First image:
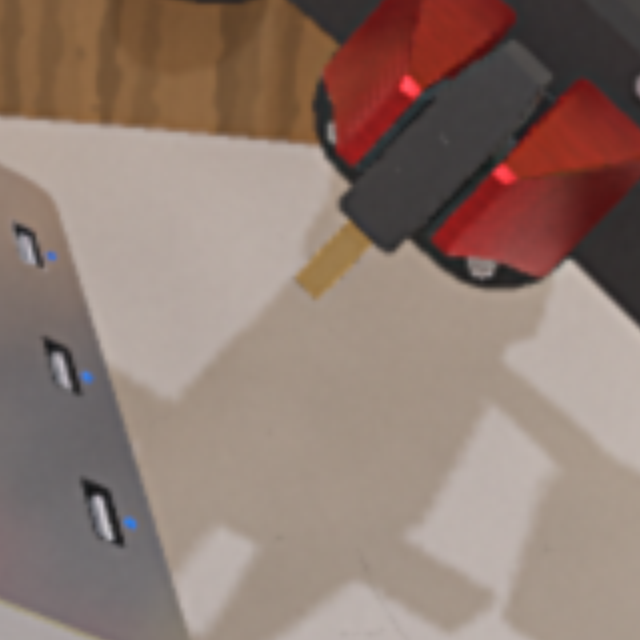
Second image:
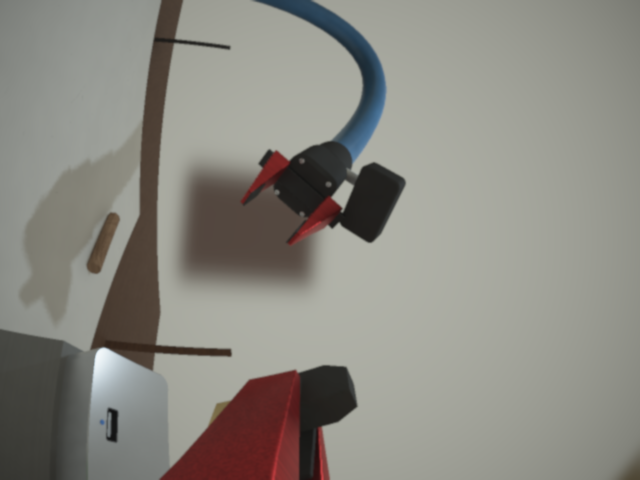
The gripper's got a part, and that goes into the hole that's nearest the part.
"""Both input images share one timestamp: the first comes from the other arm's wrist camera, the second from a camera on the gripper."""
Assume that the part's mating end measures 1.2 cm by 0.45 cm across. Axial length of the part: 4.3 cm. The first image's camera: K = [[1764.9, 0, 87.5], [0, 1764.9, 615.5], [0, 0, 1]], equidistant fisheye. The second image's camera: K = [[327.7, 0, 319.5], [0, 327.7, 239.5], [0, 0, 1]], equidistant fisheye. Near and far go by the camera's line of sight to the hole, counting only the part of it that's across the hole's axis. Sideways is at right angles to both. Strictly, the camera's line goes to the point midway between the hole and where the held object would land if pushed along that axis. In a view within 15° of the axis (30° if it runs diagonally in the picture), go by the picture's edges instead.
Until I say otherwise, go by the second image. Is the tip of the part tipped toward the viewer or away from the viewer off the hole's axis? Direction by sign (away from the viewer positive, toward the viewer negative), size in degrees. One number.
-2
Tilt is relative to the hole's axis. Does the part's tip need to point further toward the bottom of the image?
No
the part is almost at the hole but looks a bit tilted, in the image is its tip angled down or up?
its tip is angled down.
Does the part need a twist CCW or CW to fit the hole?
It needs a 37° twist CCW.
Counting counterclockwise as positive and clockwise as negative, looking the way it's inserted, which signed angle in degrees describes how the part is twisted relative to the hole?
-37°
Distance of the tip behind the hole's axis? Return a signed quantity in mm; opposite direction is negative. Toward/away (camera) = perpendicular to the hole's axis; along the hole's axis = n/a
-0.7
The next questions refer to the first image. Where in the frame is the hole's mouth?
x=102, y=512
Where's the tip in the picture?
x=315, y=279
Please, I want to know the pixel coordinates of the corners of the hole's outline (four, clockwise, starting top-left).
x=82, y=479, x=107, y=490, x=123, y=545, x=97, y=534
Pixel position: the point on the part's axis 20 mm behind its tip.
x=412, y=180
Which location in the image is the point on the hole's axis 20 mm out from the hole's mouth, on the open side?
x=186, y=420
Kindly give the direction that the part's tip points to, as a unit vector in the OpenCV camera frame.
[-0.60, 0.59, 0.55]
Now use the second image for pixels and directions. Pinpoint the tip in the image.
x=214, y=420
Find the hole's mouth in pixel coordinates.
x=112, y=425
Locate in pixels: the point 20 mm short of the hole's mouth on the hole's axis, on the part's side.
x=148, y=424
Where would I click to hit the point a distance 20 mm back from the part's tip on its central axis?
x=274, y=407
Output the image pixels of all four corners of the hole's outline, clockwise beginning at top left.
x=108, y=408, x=117, y=411, x=116, y=441, x=107, y=439
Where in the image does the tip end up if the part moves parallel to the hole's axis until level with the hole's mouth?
x=111, y=426
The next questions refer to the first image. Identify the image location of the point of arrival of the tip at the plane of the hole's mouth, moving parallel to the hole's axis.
x=104, y=509
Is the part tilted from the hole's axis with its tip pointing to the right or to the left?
left
